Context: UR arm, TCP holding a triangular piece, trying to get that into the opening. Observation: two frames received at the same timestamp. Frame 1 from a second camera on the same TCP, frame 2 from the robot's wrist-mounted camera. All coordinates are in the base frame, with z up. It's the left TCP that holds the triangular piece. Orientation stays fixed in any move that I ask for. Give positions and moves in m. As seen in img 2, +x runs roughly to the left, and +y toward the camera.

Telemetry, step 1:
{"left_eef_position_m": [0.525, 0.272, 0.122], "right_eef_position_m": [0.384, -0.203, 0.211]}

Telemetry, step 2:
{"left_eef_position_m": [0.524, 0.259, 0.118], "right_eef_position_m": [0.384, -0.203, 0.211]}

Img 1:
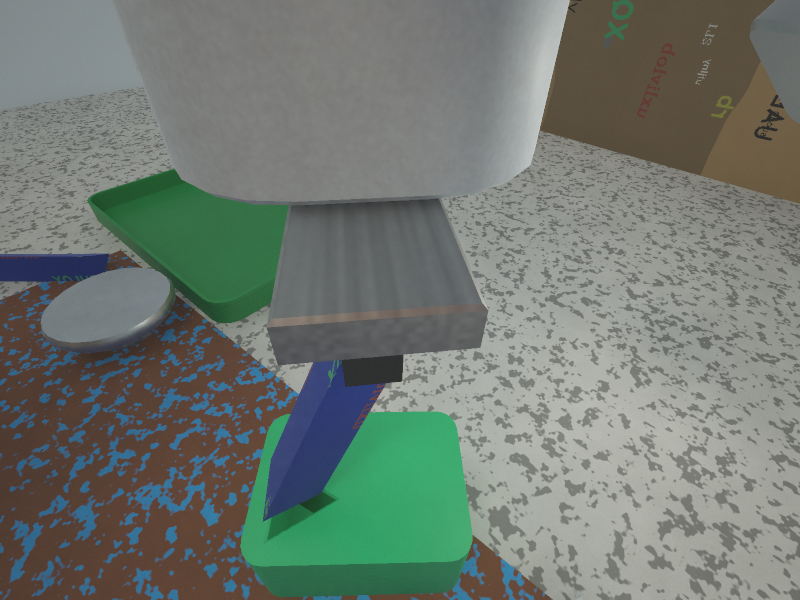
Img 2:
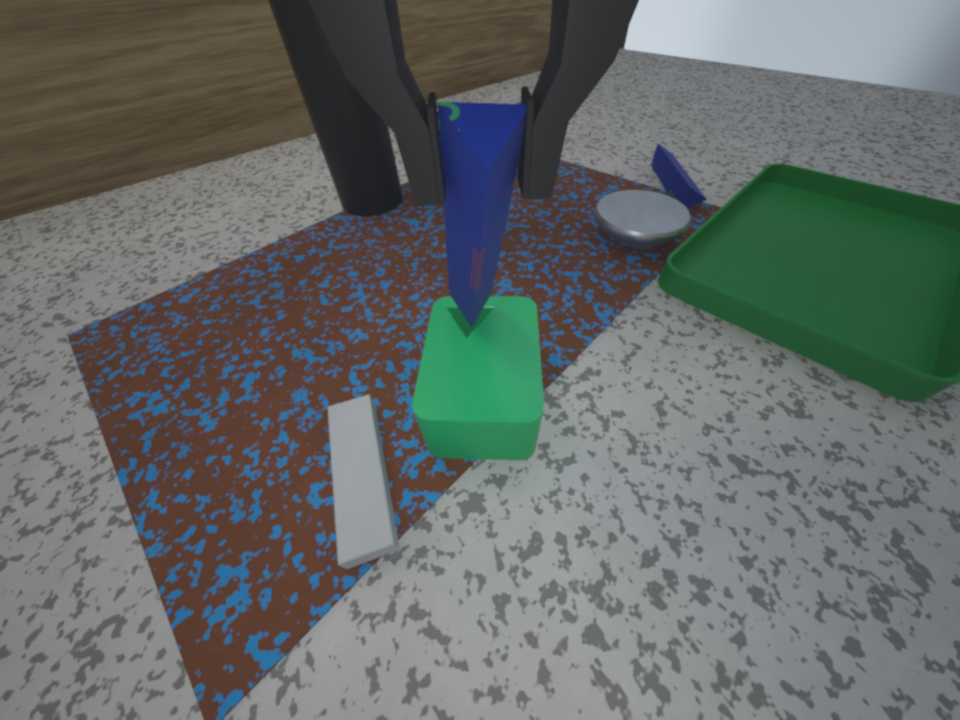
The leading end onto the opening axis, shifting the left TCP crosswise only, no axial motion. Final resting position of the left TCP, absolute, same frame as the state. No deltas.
[0.525, 0.262, 0.118]
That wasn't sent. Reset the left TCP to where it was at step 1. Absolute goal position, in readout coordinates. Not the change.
[0.525, 0.272, 0.122]
